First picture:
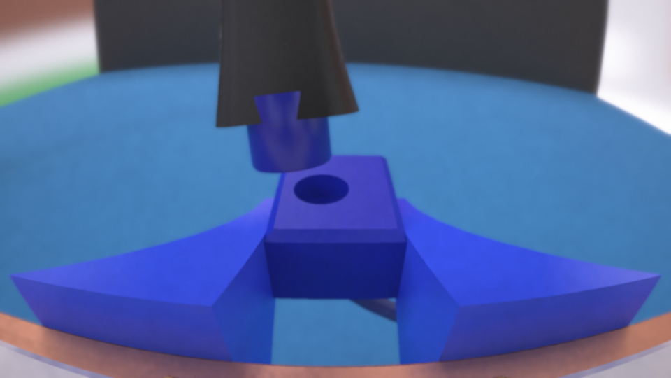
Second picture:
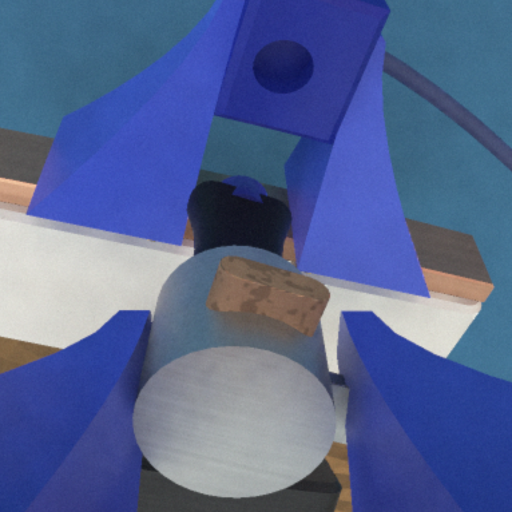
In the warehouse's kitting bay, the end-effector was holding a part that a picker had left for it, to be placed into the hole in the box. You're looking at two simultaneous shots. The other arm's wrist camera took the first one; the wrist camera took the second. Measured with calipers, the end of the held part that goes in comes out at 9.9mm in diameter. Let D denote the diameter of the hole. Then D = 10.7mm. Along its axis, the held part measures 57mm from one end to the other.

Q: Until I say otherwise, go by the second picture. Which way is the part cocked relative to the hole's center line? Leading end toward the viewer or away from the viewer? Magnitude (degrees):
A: Away, 15 degrees

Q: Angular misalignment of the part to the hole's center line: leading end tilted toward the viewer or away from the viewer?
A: Away

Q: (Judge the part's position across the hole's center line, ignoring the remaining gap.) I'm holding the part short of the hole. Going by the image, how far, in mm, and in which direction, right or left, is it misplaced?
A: 9.1 mm, left

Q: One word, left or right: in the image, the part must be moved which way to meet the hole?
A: right

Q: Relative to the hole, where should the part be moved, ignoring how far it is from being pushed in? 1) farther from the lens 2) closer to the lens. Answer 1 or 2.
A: 2

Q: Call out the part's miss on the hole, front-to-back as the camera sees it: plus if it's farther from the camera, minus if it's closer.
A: +16.9 mm

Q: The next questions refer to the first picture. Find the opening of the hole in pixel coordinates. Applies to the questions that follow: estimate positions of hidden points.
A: (321, 188)

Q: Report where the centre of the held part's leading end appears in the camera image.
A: (292, 162)

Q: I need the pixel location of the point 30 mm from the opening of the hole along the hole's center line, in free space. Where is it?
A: (318, 26)

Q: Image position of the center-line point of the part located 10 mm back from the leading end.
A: (282, 80)

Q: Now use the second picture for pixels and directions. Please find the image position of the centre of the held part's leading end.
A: (239, 201)

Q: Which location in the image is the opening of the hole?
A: (283, 67)

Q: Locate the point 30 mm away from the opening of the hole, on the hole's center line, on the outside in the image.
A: (296, 164)

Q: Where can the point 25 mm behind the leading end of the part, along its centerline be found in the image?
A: (238, 271)

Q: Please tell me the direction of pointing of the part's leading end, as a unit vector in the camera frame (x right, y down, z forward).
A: [0.01, -0.49, 0.87]

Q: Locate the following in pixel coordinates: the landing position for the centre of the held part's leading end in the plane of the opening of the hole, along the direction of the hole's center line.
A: (239, 149)

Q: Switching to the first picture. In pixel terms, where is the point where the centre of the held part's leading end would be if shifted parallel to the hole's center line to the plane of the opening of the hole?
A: (299, 257)
